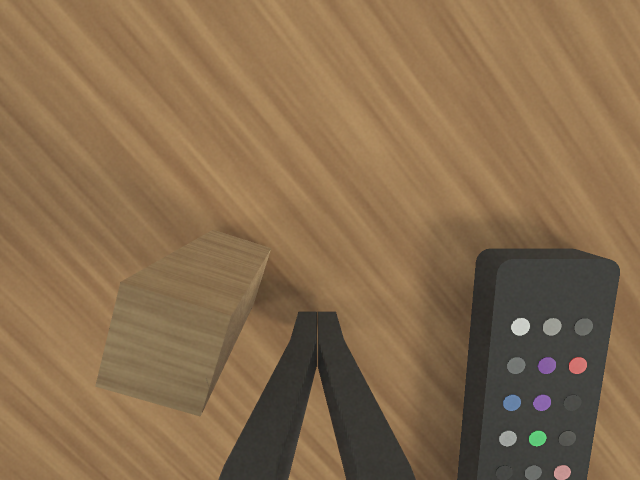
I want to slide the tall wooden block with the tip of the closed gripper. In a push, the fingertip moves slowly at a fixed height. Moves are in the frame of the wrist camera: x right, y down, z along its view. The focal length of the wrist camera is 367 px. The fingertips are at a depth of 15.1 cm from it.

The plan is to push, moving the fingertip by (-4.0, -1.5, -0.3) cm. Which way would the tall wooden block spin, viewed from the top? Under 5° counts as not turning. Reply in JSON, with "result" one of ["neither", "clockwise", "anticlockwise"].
{"result": "clockwise"}
